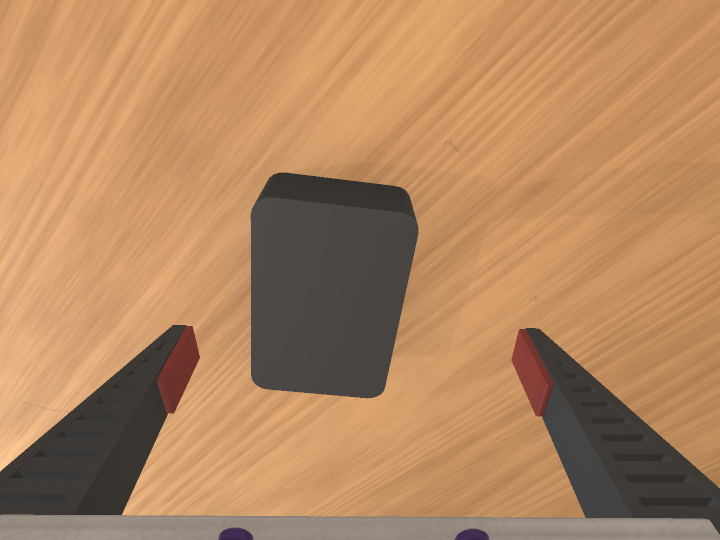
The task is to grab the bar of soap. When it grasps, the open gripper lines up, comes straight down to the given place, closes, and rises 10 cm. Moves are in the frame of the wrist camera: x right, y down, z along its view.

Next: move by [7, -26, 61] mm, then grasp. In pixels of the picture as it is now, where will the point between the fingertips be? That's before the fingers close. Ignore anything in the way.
[373, 256]

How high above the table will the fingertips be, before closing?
5 mm

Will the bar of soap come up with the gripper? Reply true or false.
false
